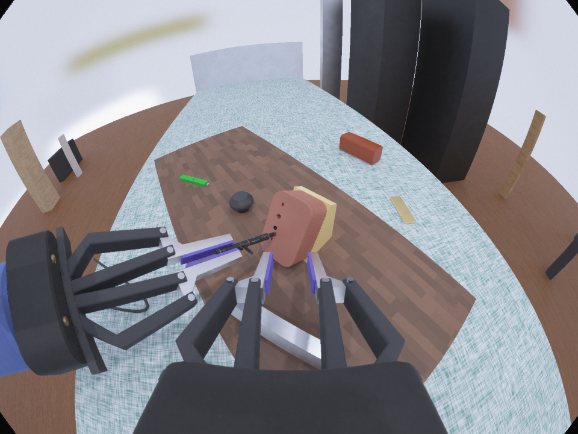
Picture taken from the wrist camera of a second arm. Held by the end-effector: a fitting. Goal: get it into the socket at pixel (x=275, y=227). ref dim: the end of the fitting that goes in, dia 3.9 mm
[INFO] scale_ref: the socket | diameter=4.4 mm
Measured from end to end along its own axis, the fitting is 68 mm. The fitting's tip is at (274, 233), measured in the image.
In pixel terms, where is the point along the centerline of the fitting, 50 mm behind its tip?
(234, 246)
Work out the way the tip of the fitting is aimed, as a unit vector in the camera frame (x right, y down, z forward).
[0.57, -0.14, 0.81]
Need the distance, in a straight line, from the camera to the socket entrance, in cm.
20.7 cm
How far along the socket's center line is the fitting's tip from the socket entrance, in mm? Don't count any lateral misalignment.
1.5 mm
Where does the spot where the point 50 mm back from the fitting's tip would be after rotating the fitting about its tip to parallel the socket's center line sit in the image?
(233, 245)
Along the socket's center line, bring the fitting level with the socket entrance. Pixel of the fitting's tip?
(275, 233)
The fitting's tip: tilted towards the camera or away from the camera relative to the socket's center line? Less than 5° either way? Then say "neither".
neither
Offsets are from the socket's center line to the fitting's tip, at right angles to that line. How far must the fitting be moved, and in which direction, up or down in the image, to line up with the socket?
5.4 mm up
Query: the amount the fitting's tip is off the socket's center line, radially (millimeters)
5.5 mm
